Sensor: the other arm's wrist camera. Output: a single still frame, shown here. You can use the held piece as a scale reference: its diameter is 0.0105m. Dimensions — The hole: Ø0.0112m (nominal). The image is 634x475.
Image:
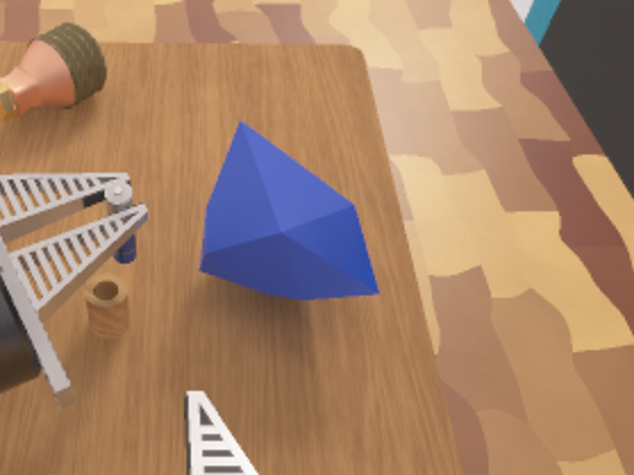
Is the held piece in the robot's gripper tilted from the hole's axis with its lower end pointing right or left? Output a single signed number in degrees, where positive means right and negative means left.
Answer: 0.9
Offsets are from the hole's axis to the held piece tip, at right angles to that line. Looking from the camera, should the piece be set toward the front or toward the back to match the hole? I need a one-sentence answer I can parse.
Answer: It should be set toward the front.
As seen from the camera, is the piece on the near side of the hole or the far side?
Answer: far
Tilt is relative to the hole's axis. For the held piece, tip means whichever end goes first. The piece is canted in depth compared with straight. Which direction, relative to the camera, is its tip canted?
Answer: Away from the camera
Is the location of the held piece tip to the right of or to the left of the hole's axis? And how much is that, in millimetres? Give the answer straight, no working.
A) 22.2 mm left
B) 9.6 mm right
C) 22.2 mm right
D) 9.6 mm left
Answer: B
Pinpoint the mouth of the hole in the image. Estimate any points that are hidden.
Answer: [105, 290]
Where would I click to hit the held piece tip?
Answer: [124, 254]
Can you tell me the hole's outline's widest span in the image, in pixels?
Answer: 26 px
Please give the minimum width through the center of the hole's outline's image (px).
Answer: 20 px
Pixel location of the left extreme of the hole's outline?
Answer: [93, 291]
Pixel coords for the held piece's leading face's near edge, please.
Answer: [125, 264]
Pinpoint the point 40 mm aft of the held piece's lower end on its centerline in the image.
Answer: [119, 198]
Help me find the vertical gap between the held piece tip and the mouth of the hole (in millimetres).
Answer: 11.9 mm
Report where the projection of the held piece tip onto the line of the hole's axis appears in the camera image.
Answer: [103, 272]
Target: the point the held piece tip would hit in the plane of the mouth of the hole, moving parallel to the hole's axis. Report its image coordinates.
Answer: [126, 272]
